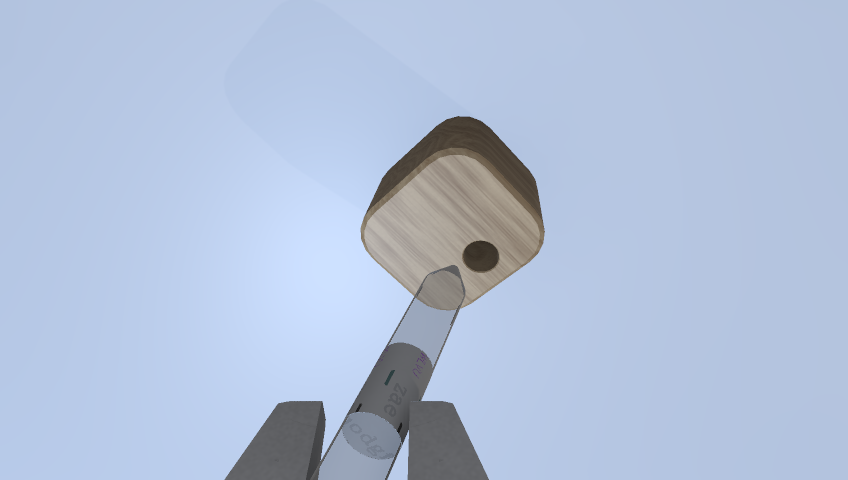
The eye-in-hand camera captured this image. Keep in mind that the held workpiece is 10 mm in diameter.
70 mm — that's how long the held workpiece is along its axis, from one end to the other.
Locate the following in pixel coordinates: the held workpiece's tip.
(453, 269)
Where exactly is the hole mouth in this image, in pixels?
(480, 256)
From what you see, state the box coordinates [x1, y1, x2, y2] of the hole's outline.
[463, 241, 499, 272]
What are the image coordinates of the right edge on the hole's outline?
(498, 258)
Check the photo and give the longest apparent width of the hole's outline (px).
36 px
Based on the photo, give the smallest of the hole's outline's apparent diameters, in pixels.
31 px
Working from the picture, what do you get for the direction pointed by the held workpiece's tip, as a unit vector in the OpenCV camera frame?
[0.29, -0.46, 0.84]
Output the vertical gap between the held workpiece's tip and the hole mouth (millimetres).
33.4 mm
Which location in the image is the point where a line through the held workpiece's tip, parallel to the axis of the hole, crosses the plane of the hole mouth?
(461, 209)
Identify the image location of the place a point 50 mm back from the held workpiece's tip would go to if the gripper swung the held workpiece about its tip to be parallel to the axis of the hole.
(433, 434)
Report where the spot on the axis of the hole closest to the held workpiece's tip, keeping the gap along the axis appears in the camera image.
(477, 324)
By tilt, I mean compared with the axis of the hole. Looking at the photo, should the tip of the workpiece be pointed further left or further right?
It should be pointed further left.
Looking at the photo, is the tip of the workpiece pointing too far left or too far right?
It's pointing too far right.
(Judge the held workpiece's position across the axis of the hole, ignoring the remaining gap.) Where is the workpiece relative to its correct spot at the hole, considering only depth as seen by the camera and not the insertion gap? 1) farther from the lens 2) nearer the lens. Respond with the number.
2
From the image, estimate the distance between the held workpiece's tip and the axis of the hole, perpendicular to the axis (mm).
16.9 mm
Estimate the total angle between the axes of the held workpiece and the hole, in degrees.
11 degrees
